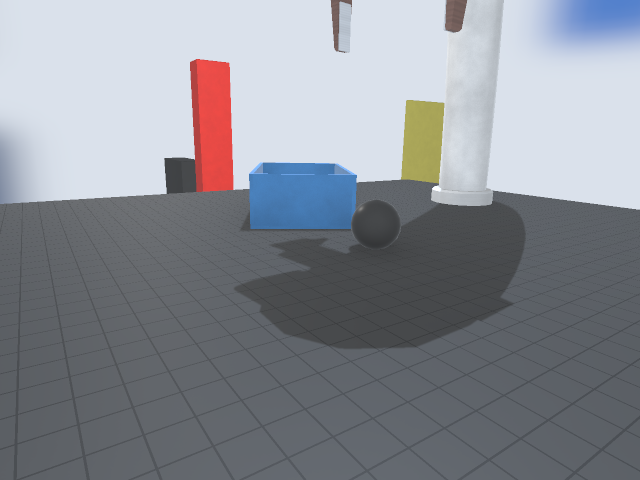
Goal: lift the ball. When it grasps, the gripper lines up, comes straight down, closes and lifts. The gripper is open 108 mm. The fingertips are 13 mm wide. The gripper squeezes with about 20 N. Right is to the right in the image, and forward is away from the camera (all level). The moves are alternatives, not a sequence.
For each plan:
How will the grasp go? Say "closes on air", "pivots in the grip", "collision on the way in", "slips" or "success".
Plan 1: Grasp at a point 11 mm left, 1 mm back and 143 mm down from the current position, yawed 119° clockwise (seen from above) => slips
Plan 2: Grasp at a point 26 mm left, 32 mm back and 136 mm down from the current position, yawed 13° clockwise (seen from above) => closes on air
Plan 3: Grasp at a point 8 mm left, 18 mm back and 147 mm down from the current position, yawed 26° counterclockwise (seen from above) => success
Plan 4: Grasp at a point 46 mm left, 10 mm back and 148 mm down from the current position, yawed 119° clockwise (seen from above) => collision on the way in
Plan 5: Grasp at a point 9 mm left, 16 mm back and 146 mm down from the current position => success
